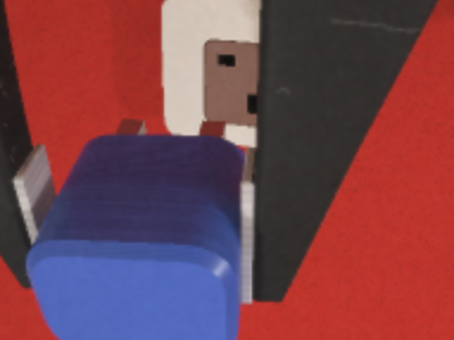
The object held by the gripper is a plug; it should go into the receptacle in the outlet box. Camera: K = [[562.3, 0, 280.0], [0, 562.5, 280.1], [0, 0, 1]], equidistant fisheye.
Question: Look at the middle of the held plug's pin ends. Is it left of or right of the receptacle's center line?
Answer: left
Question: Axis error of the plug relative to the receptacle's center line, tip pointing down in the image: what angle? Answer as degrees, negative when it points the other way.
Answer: -6
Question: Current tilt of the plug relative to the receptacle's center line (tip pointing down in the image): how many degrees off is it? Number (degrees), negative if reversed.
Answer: -6
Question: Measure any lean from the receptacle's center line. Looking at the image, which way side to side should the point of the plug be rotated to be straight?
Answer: Right
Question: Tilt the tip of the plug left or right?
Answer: Right
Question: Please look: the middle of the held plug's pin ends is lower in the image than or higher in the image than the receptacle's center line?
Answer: higher
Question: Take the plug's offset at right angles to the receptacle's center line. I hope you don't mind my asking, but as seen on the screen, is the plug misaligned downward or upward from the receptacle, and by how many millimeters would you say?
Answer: Upward, 4 mm
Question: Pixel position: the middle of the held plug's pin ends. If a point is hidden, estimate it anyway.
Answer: [176, 154]
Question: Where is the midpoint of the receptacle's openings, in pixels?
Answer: [253, 86]
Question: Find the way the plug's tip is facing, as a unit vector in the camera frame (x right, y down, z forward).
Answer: [0.02, -0.71, 0.70]
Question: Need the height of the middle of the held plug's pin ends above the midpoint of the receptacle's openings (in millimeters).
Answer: 69 mm
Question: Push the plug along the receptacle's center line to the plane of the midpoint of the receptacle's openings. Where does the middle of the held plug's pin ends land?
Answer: [235, 76]
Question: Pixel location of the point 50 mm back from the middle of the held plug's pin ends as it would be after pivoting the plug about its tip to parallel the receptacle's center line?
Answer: [101, 262]
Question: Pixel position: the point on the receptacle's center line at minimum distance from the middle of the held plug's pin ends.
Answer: [201, 168]
